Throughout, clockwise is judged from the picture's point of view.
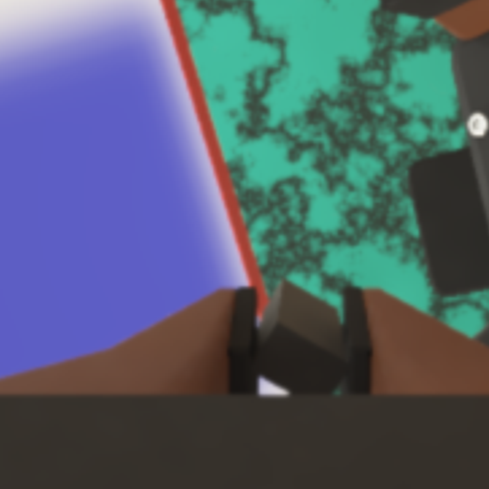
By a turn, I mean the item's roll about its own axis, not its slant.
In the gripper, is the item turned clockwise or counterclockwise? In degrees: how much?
30° clockwise

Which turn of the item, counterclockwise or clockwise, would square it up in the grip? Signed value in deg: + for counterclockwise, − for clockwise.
30

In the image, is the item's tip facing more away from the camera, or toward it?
Away
